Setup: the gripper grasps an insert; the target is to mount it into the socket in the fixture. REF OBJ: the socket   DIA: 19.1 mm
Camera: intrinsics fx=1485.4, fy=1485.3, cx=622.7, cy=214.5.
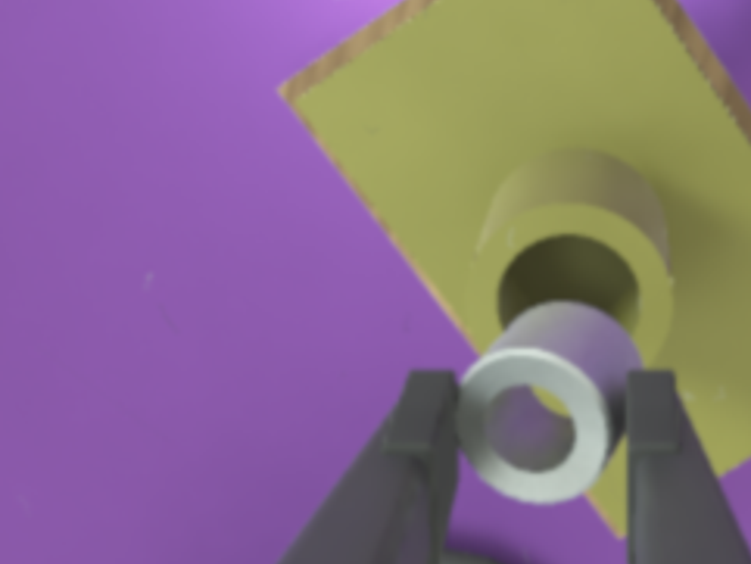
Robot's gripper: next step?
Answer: Tilt the insert's back end 15 degrees to the right and 3 degrees nearer to the camera, pivoting on its leading end. Shift the insert 1.1 mm to the left and 1.2 mm nearer to the camera. Then push it straight in.
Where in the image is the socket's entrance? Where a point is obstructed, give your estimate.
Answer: [568, 303]
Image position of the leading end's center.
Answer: [570, 375]
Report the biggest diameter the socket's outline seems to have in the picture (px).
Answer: 145 px
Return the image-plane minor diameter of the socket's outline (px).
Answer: 136 px
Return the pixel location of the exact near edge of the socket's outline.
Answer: [575, 234]
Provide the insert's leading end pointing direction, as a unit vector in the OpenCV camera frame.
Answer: [0.26, -0.28, 0.92]
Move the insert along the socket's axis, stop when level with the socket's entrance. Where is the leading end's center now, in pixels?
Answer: [576, 313]
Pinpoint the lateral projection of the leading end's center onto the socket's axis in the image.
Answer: [562, 364]
